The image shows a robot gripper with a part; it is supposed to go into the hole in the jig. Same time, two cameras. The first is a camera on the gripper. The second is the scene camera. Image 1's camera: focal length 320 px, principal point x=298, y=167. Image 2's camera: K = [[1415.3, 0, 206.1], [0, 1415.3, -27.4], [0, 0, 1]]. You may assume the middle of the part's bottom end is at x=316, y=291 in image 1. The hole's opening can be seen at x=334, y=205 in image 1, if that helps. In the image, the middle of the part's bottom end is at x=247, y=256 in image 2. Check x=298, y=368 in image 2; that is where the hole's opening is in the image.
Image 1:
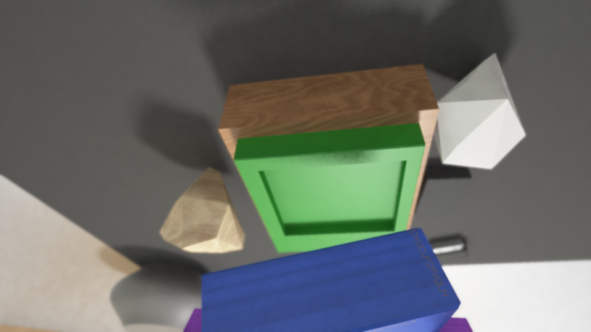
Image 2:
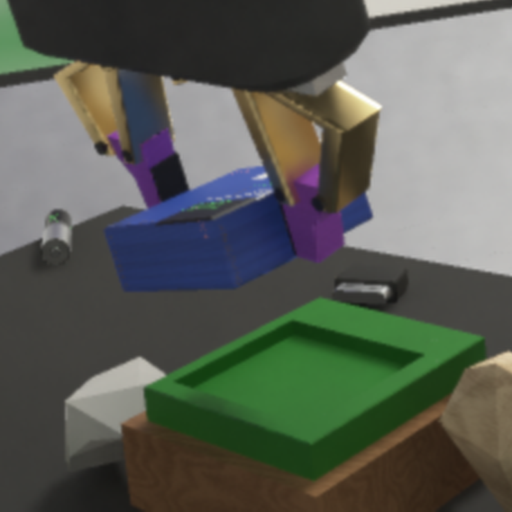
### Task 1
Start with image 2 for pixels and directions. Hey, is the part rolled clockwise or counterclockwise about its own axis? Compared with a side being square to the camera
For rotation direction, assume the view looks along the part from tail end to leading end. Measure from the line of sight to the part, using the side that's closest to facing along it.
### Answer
Counterclockwise
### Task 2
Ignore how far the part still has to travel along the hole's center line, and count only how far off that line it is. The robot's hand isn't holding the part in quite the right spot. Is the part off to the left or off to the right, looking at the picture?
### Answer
It's off to the left.
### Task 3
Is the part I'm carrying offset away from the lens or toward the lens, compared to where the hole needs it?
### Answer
It's offset toward the lens.
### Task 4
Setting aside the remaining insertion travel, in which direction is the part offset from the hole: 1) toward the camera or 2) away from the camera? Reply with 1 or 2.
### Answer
1
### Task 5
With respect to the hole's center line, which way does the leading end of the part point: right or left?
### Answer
Right
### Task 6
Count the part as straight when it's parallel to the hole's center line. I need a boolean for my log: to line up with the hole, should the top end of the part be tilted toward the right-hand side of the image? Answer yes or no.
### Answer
yes
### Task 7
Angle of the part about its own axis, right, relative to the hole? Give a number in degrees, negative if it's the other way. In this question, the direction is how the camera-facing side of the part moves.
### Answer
-5
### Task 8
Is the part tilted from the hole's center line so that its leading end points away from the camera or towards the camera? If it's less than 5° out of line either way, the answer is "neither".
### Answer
Towards
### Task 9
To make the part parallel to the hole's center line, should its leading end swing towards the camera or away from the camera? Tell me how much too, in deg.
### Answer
Away, 8°
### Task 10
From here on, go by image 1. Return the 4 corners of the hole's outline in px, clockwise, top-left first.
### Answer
x=258, y=171, x=407, y=160, x=394, y=231, x=284, y=236
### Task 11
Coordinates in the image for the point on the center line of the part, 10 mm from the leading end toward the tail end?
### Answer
x=324, y=324
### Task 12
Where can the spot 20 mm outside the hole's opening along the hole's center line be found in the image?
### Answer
x=336, y=245
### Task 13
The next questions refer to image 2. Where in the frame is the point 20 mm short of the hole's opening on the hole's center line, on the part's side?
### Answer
x=292, y=308
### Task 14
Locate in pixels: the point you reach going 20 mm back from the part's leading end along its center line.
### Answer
x=227, y=193
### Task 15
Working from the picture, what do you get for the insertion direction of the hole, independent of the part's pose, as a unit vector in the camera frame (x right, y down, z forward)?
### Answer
[0.12, 0.98, 0.13]
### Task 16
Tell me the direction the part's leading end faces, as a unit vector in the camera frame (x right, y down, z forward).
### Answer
[0.31, 0.95, -0.01]
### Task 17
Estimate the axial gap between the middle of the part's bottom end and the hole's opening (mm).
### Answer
45.6 mm
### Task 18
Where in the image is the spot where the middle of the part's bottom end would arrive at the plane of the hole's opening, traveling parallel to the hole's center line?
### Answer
x=264, y=399
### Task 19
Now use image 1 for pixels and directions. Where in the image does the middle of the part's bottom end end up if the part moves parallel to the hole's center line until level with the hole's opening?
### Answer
x=316, y=176
